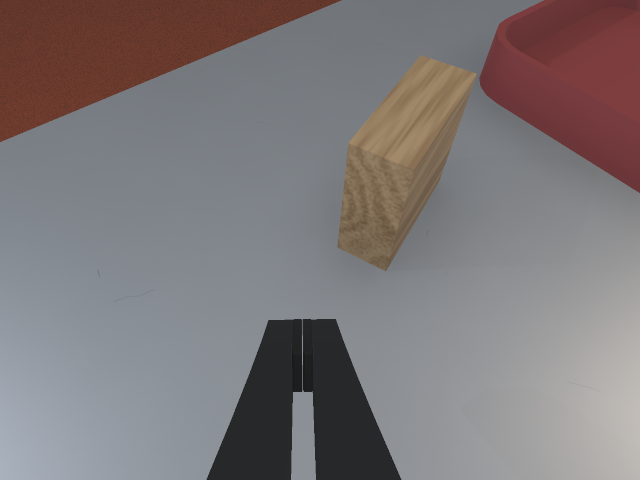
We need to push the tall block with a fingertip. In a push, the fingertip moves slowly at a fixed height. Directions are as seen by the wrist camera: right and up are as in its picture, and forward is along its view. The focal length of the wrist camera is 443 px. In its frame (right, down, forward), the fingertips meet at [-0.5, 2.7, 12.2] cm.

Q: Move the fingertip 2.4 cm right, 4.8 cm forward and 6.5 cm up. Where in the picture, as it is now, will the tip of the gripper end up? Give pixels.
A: [369, 139]

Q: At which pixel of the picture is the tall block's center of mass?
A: [402, 166]

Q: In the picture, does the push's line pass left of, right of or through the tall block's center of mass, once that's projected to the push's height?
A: Left of it

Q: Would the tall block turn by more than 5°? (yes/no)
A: yes
